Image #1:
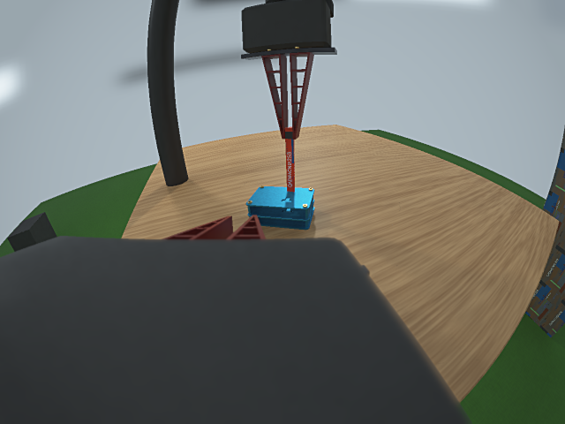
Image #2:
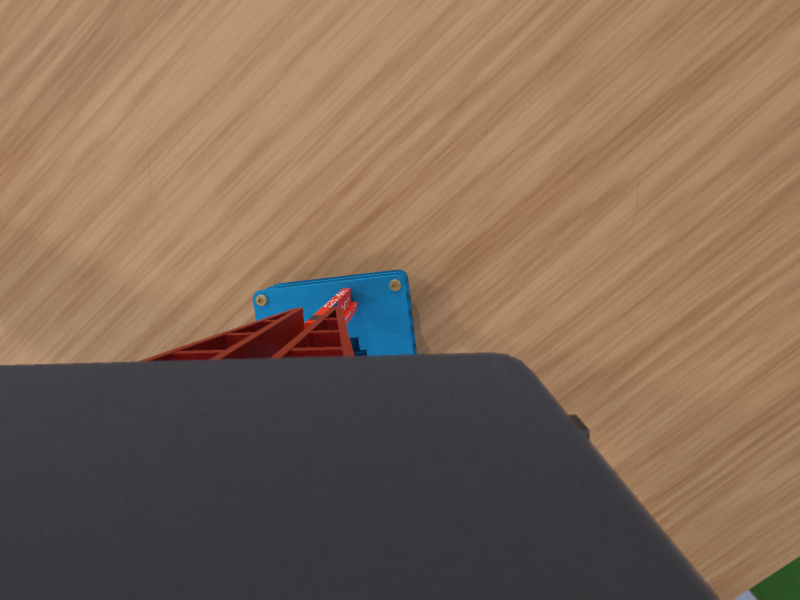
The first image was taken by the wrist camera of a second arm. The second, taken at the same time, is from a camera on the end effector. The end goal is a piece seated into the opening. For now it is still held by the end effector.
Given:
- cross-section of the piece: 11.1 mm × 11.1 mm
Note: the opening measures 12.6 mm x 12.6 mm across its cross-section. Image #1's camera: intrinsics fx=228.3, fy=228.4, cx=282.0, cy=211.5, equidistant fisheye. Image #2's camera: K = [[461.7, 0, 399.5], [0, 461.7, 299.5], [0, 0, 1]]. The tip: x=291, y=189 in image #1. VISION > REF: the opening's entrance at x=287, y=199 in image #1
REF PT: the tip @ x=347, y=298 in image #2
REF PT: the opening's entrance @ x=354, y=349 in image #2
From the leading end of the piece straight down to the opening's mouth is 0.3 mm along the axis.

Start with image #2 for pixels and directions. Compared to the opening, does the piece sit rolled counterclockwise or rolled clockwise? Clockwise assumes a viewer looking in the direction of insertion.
clockwise
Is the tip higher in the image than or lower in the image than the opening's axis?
higher
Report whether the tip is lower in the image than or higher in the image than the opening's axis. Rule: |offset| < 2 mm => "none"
higher
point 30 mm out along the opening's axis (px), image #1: x=286, y=178
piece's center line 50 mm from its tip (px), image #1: x=291, y=156
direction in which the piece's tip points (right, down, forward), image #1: [0.04, 0.86, 0.51]
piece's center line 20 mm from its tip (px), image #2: x=341, y=304
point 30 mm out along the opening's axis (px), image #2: x=345, y=365
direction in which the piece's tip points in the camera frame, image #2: [0.03, -0.16, 0.99]
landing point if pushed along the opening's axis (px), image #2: x=347, y=298
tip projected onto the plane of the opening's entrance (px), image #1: x=291, y=190
